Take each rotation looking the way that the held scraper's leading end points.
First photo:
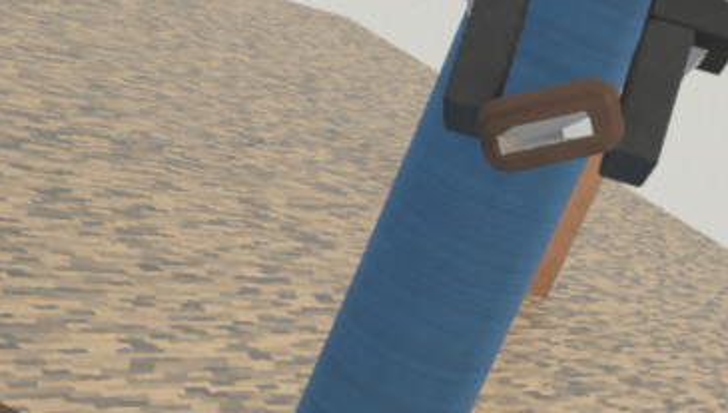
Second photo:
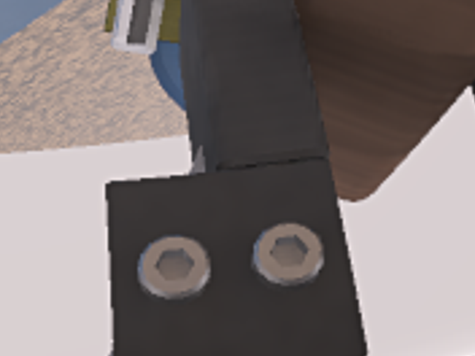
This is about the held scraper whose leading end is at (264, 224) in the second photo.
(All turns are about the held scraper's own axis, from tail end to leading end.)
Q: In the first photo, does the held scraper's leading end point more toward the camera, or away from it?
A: toward
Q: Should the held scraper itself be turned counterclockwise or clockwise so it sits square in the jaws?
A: counterclockwise
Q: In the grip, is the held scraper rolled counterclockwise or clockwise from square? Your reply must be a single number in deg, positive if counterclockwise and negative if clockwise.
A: -29
